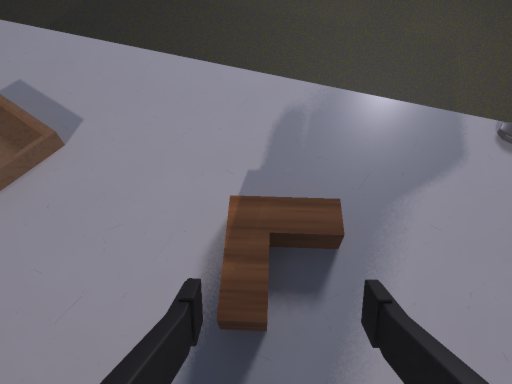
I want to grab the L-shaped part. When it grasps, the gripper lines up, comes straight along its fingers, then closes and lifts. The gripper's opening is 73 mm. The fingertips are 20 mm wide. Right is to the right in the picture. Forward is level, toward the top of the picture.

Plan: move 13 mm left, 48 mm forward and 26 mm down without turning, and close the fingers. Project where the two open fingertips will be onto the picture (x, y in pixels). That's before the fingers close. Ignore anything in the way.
(194, 233) and (315, 234)

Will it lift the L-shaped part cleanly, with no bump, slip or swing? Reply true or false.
true
